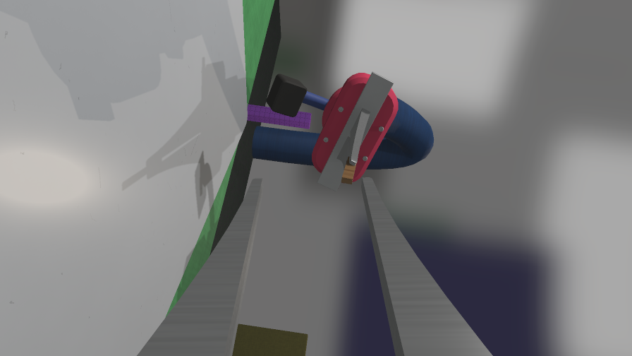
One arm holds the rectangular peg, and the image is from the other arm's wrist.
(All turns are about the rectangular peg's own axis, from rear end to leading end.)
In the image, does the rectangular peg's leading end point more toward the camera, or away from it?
Toward
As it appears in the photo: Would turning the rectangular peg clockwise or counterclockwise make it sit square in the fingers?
Clockwise
